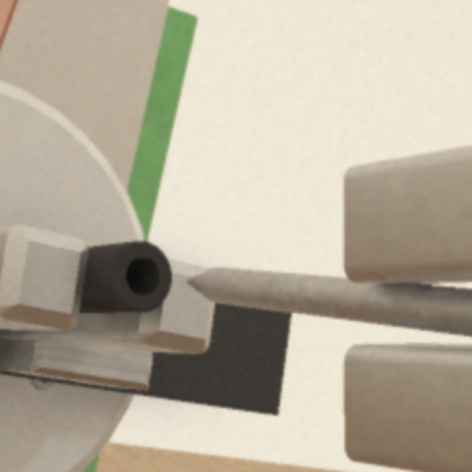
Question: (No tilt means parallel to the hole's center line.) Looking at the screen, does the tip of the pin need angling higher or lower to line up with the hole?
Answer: Lower

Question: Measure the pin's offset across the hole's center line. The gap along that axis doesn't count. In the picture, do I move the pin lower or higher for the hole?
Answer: Move it higher in the picture.

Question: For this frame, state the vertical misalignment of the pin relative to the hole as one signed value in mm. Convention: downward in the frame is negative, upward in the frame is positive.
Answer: -1.0 mm

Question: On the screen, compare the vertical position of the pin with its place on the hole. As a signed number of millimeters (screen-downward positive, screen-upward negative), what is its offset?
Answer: +1.0 mm

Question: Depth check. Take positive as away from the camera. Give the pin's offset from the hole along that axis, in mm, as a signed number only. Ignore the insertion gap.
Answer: +3.9
